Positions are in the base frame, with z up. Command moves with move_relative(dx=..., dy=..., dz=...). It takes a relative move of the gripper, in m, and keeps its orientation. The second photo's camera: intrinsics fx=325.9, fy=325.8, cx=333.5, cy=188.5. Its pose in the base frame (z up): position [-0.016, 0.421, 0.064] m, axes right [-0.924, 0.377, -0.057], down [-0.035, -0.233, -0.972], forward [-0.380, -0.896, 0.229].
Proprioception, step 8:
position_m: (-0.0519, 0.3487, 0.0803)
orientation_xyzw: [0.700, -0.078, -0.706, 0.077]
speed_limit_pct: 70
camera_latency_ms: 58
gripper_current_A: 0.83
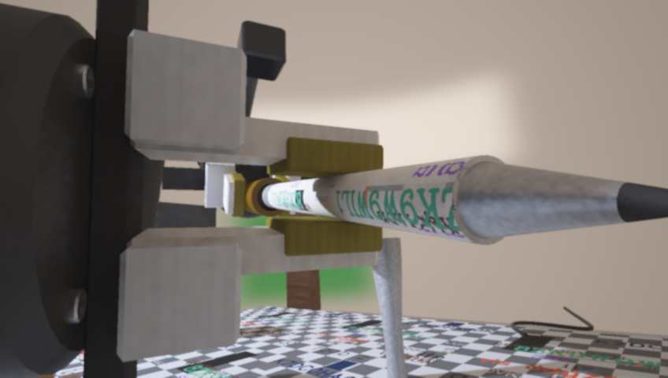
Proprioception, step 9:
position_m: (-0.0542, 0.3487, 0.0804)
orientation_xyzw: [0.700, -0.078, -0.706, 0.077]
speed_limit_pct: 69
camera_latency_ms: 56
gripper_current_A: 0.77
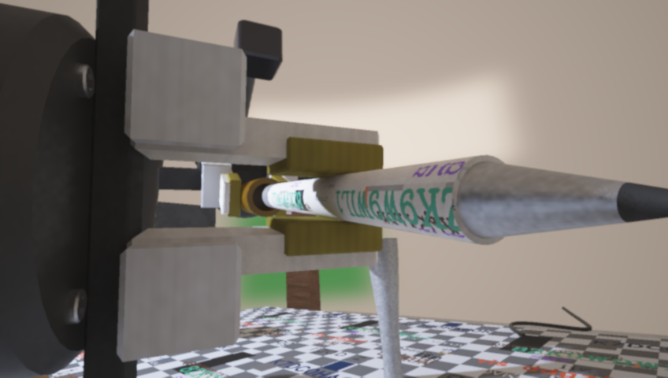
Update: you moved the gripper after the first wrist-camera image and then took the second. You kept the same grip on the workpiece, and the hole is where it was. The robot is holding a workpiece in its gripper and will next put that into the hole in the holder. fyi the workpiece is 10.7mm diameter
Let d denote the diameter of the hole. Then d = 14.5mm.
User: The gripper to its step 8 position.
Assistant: move_relative(dx=0.0023, dy=0.0000, dz=-0.0001)
